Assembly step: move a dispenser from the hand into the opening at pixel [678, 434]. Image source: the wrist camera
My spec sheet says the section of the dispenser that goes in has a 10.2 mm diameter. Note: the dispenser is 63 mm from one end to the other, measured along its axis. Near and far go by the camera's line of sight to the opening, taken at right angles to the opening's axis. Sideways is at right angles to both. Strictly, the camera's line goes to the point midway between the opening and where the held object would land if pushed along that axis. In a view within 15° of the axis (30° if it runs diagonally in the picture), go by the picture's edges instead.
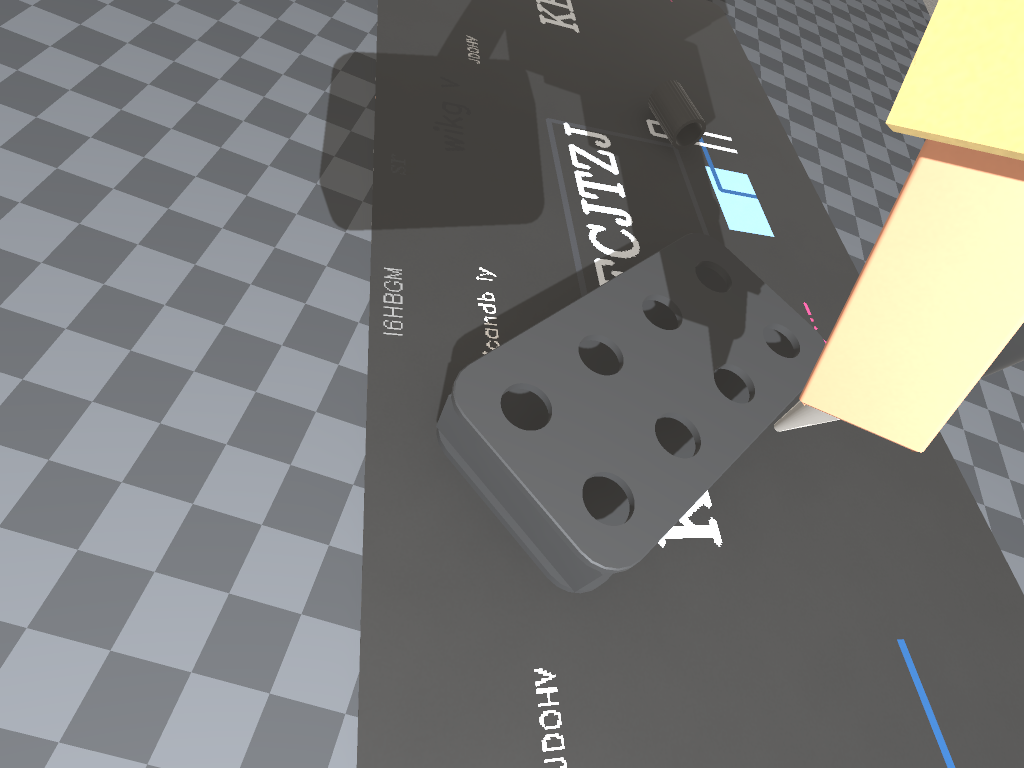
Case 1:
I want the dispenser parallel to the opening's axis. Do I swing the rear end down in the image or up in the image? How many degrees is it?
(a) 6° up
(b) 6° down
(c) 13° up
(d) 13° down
a

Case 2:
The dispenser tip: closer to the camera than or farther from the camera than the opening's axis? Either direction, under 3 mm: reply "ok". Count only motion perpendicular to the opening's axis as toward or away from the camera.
ok

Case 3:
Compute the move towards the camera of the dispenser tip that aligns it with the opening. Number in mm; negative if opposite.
1.8
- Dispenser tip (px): (777, 427)
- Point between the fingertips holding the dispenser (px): (876, 380)
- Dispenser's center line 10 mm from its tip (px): (810, 411)
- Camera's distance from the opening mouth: 16.6 cm
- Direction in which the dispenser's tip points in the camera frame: [-0.32, 0.41, 0.85]
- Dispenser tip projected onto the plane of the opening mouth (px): (715, 471)
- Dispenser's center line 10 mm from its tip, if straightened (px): (807, 406)
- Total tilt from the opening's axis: 6°
